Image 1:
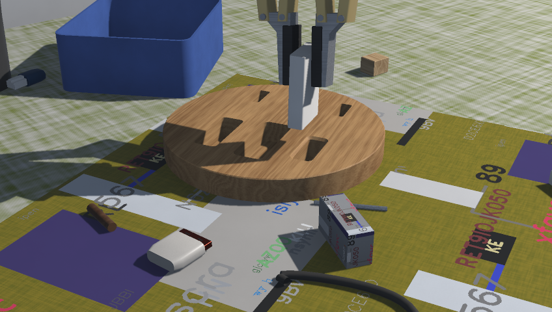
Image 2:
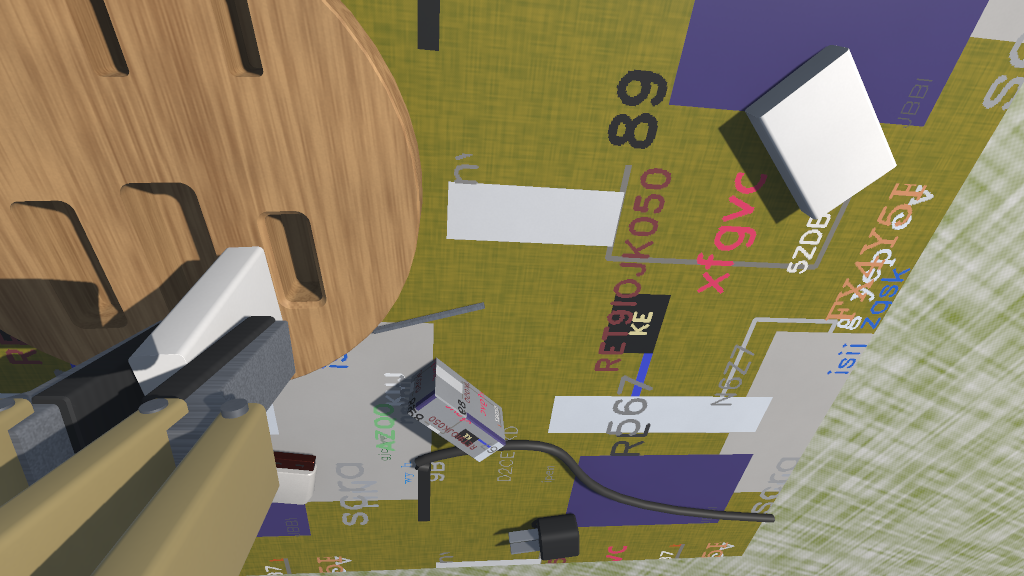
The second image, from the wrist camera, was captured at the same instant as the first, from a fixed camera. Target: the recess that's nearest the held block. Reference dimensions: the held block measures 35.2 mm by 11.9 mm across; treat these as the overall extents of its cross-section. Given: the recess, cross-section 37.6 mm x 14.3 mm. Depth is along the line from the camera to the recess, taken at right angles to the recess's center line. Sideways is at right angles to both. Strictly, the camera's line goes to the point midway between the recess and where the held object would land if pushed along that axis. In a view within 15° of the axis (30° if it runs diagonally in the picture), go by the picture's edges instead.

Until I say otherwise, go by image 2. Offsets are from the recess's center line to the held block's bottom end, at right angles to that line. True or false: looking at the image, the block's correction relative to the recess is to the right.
True
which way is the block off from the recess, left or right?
left
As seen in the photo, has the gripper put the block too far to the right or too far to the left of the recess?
It has put it too far to the left.
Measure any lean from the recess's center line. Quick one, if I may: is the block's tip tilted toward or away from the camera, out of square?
Away
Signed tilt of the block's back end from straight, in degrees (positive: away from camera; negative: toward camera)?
-2°
